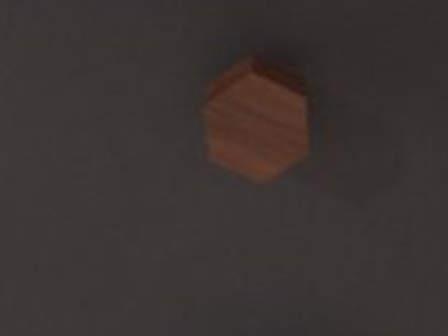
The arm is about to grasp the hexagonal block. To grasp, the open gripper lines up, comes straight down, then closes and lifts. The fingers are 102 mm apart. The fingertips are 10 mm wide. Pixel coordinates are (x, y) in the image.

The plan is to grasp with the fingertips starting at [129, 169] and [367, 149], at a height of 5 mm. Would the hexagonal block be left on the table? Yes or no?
Yes
